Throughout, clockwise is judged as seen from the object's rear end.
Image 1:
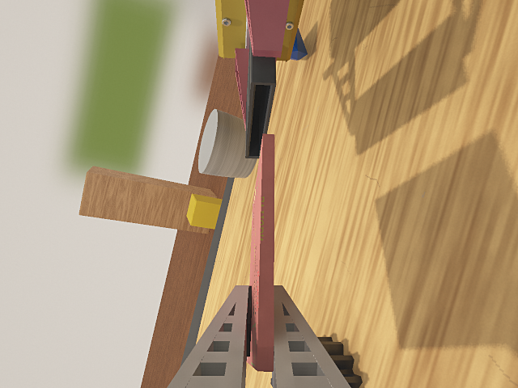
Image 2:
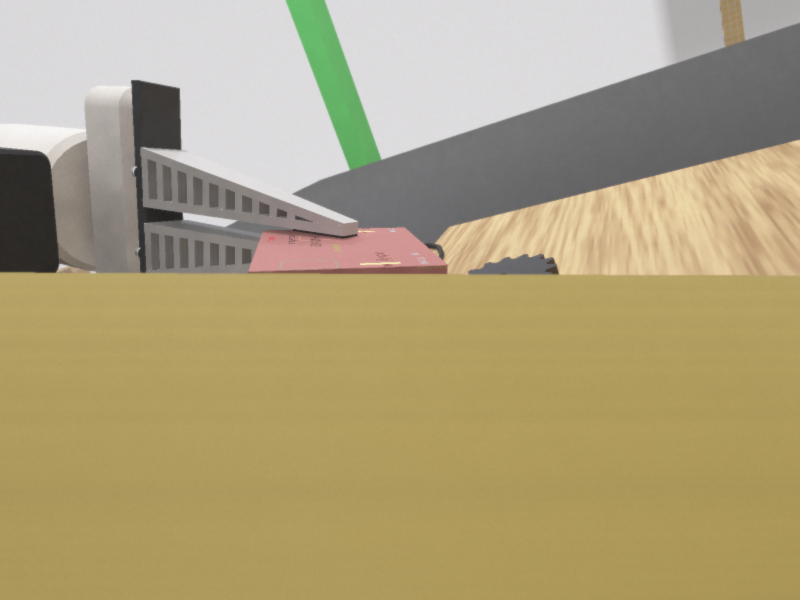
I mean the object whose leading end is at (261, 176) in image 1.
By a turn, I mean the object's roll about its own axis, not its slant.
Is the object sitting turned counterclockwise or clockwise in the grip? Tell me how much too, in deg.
clockwise, 4°
